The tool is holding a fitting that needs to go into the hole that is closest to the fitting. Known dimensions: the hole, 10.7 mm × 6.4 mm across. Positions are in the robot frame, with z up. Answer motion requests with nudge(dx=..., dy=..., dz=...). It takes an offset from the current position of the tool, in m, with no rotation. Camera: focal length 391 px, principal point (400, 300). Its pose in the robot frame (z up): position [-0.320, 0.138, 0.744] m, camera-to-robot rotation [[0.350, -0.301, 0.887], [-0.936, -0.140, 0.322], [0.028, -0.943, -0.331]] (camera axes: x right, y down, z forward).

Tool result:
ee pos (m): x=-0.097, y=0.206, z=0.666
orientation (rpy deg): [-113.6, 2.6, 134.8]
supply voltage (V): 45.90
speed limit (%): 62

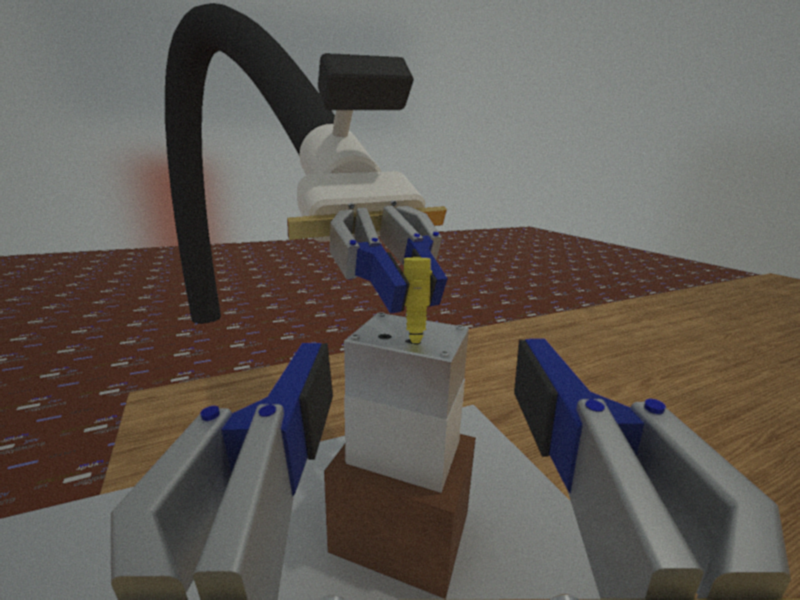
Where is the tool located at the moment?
x=-0.097, y=0.206, z=0.666
